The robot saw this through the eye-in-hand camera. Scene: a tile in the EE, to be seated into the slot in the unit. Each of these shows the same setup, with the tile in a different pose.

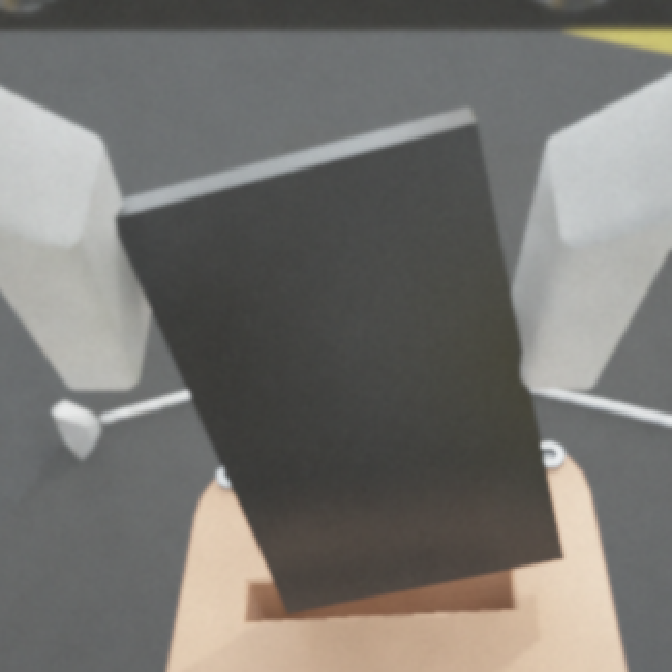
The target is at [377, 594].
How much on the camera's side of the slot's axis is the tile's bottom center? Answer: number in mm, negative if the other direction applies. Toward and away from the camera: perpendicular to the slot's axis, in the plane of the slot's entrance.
+1.6
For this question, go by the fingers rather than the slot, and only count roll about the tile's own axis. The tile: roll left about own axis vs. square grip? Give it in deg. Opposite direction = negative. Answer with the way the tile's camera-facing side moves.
-1

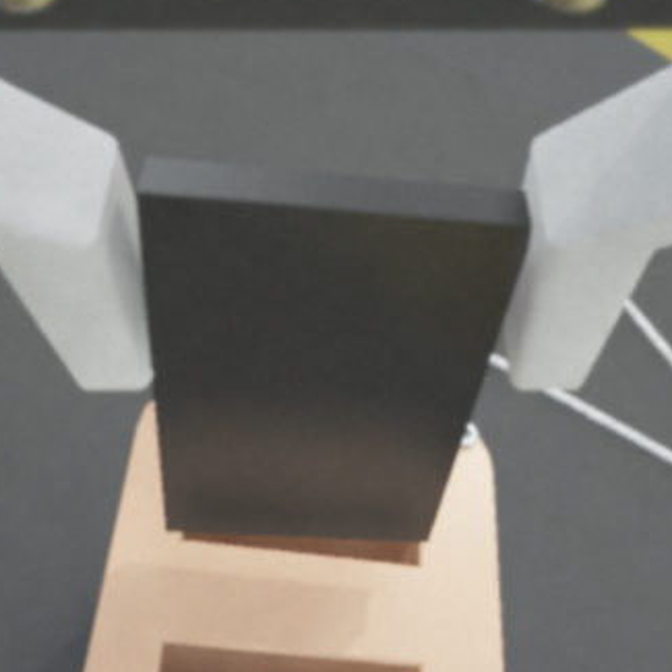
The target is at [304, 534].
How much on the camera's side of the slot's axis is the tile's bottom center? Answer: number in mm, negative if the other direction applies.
+3.6
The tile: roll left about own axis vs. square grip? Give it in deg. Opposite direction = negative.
-2

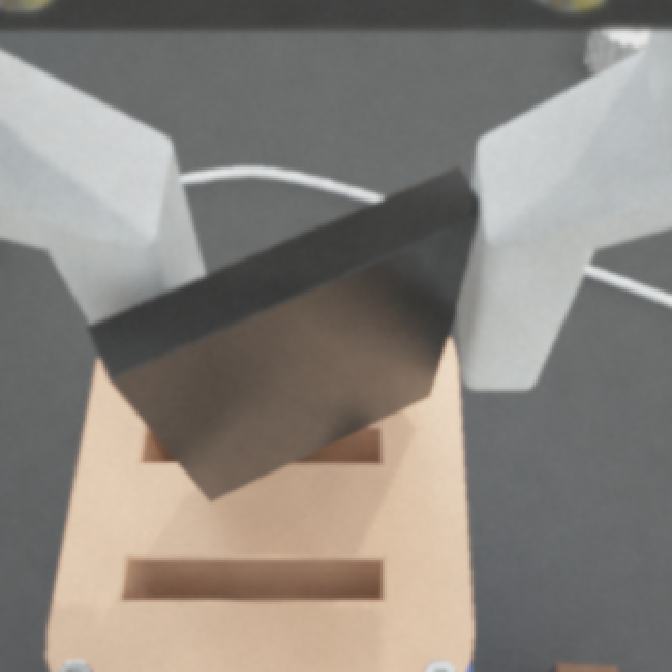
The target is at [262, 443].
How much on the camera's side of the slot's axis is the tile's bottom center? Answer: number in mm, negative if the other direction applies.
+2.0
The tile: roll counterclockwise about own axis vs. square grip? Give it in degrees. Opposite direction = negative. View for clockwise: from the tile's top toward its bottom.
+27

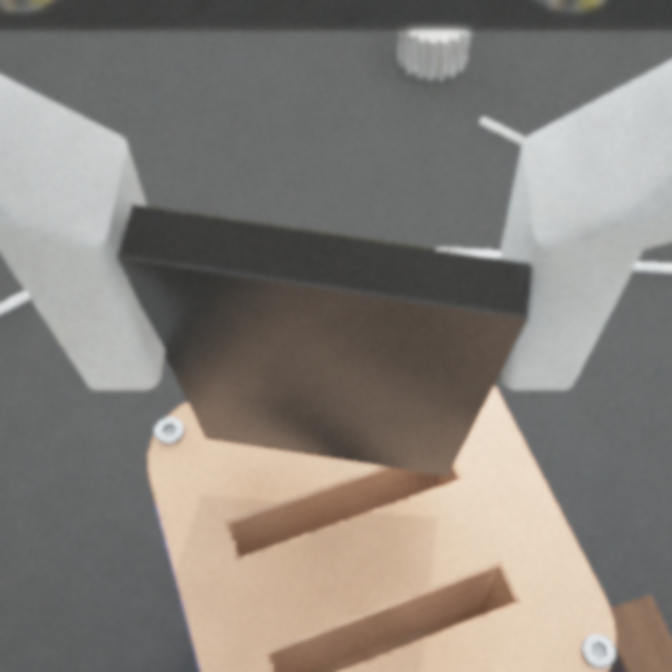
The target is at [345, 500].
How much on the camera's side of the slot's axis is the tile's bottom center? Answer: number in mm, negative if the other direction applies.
-5.8
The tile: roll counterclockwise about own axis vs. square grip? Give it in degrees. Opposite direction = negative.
-8

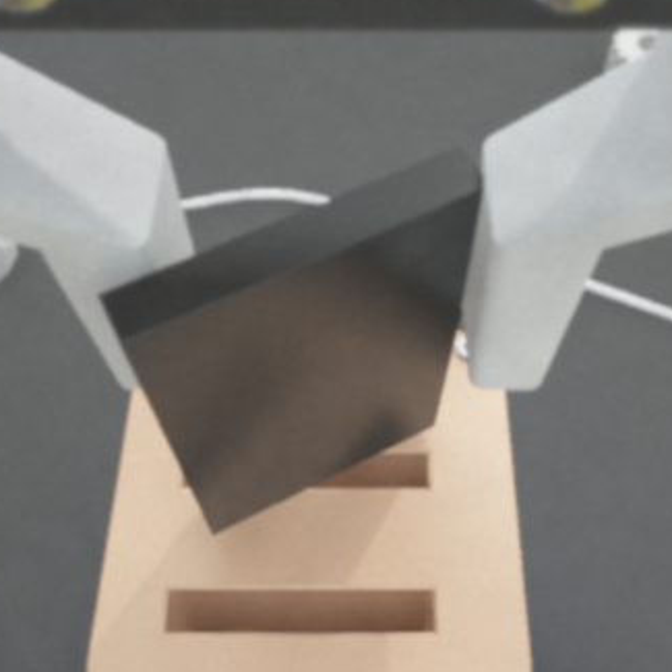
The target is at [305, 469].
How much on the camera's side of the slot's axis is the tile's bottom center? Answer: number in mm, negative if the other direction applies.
+0.4
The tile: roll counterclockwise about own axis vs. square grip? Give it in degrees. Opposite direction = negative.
+28

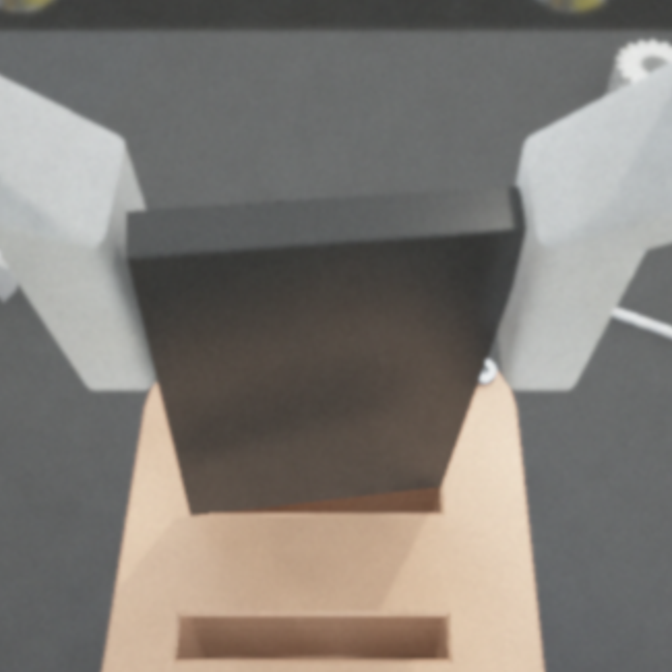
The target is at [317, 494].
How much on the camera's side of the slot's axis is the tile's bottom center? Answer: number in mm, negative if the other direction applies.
+0.2
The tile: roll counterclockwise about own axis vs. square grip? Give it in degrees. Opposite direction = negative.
+9

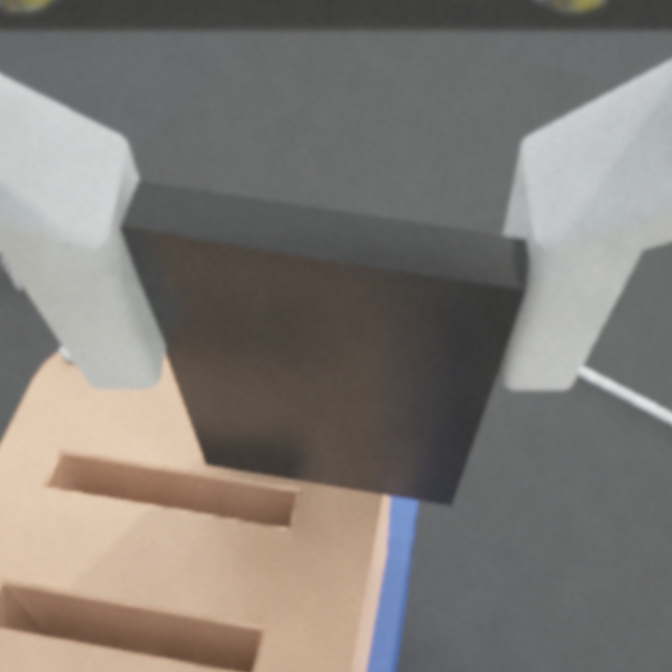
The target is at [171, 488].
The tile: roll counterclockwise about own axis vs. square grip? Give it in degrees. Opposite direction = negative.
-9

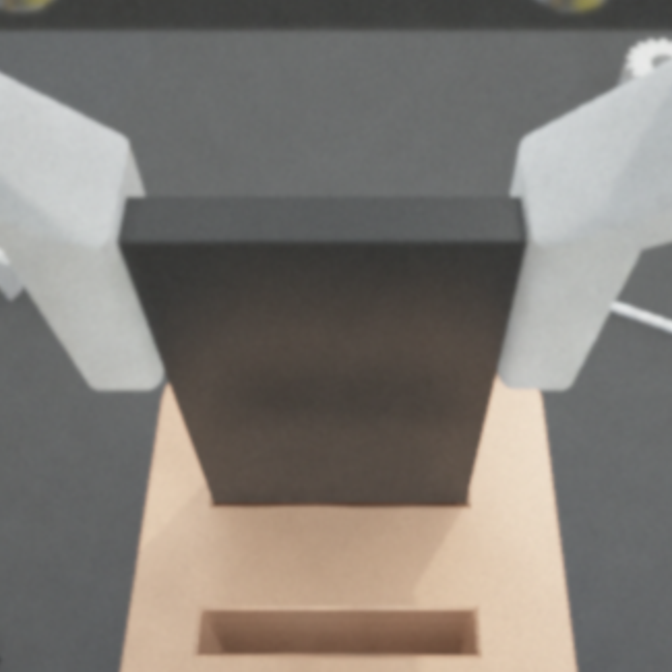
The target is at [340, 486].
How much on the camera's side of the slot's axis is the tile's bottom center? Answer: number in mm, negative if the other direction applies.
0.0
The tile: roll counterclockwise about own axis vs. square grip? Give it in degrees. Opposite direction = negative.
0
